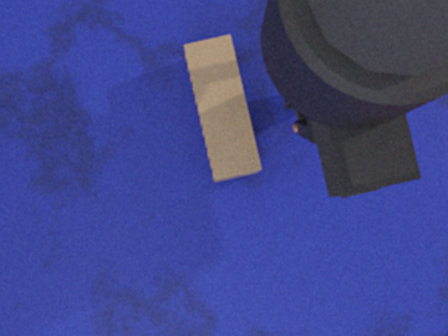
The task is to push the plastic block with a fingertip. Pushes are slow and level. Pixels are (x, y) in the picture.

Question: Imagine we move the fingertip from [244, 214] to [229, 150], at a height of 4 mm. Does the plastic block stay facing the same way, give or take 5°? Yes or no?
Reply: Yes
